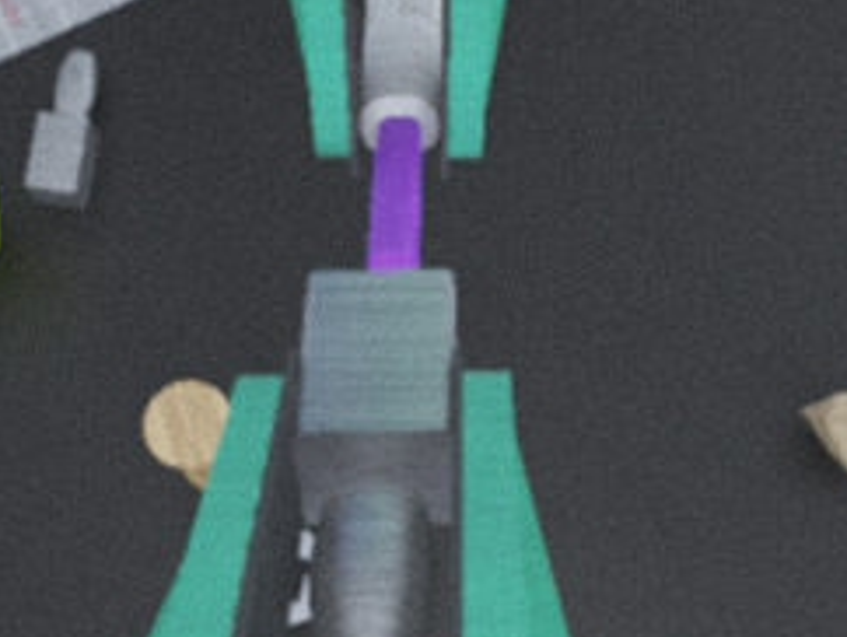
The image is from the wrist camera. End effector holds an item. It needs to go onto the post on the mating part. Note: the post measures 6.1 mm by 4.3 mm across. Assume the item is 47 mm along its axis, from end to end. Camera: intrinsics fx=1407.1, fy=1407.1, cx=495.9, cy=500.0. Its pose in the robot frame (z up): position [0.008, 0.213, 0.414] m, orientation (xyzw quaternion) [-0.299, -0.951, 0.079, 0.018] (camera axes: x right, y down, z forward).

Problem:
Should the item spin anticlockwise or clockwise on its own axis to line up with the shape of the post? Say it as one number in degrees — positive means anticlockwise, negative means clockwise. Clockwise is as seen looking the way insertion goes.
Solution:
3
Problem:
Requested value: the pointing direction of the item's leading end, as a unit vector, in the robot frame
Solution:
[-0.46, -0.71, -0.53]
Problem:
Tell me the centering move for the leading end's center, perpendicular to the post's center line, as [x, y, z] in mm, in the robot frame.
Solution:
[2.4, 3.2, -6.4]
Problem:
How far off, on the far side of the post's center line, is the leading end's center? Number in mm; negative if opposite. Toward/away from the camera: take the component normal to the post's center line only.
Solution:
-7.5
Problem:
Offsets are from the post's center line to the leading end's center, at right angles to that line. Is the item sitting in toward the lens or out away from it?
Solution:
in
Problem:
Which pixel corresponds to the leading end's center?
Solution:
x=384, y=317
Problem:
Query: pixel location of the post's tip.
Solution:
x=393, y=264
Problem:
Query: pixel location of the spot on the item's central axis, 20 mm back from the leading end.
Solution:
x=378, y=450
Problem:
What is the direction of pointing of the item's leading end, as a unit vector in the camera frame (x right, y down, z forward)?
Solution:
[-0.02, -0.75, 0.66]
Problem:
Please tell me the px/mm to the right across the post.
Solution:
8.2
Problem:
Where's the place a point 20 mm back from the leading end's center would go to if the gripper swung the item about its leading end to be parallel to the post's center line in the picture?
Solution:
x=378, y=450
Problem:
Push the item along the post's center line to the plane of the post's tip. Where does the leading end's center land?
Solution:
x=390, y=213
